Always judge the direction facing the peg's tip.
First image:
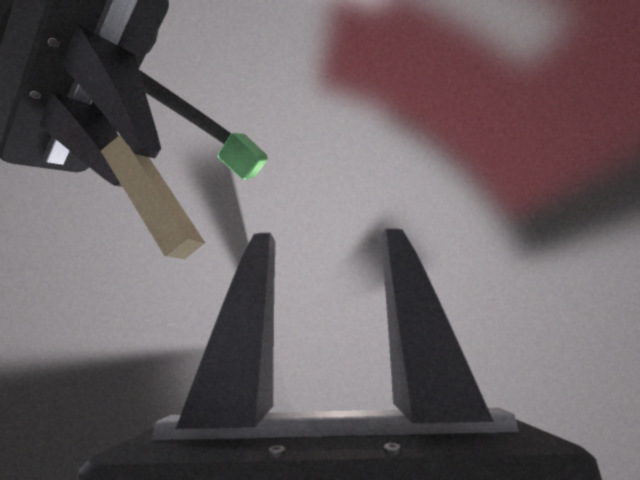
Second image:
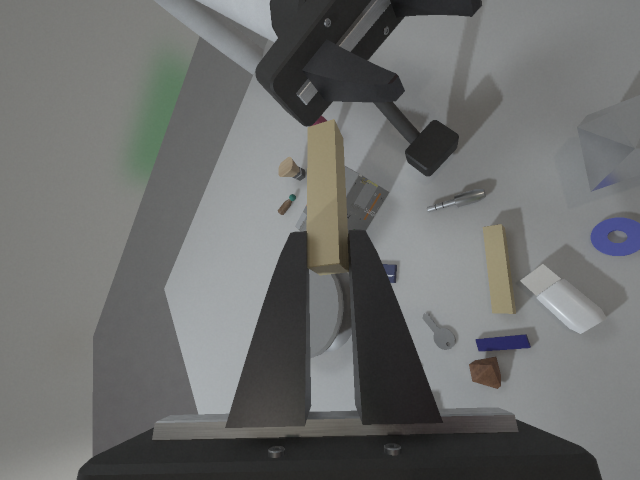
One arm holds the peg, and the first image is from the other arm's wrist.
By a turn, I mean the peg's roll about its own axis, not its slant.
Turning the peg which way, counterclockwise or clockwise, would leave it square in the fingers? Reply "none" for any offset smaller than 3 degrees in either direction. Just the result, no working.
Counterclockwise
